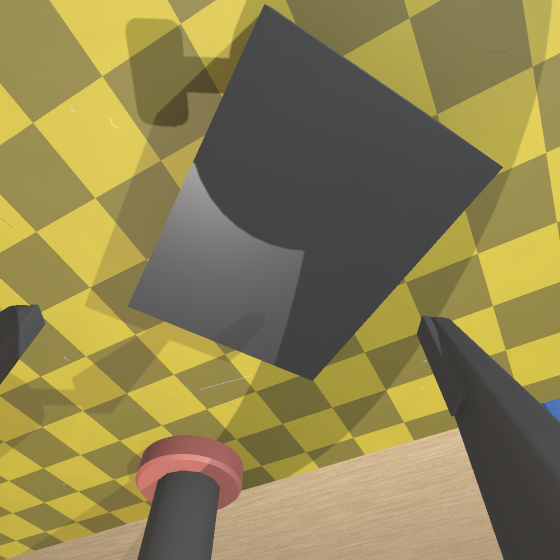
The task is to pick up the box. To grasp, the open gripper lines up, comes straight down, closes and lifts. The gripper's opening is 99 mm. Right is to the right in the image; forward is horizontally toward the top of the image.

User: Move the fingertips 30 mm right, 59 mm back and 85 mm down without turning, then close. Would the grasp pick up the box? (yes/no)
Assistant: no

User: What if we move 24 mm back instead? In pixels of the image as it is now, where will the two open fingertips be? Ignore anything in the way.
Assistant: [69, 376] and [403, 385]

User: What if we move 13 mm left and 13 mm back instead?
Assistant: [12, 349] and [365, 358]

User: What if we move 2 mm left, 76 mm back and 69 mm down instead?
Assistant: [154, 346] and [348, 351]

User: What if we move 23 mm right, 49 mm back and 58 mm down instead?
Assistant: [193, 317] and [412, 323]

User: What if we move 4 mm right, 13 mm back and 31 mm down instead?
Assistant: [110, 287] and [396, 296]
